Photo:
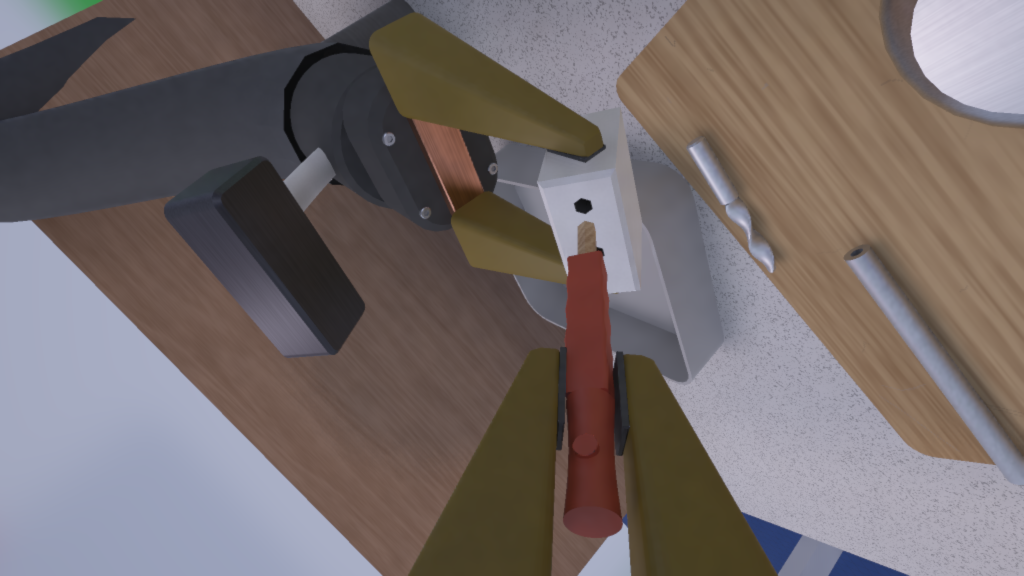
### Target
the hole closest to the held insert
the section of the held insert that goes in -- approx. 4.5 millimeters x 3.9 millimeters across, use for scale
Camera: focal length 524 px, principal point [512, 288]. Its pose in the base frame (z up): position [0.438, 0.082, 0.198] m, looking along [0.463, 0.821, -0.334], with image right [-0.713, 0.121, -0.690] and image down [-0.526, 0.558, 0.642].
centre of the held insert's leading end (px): [586, 228]
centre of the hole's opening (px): [583, 206]
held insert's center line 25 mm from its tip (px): [588, 295]
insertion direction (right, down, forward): [0.18, -0.68, 0.71]
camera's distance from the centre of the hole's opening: 13.5 cm
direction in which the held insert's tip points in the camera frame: [0.10, -0.63, 0.77]
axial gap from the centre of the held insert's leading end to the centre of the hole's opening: 0.96 cm
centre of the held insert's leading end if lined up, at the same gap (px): [579, 228]
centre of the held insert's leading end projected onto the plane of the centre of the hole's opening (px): [589, 205]

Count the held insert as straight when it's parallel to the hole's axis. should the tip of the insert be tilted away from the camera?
no

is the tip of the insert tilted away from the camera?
yes

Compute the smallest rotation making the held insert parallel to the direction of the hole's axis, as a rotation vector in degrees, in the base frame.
[-4, 5, -1]

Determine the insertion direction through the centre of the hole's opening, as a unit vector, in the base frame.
[0.56, 0.23, -0.80]

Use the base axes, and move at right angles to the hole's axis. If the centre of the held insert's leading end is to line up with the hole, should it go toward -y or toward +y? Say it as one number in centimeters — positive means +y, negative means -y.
0.03

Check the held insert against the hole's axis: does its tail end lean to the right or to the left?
right

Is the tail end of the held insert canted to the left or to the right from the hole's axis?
right
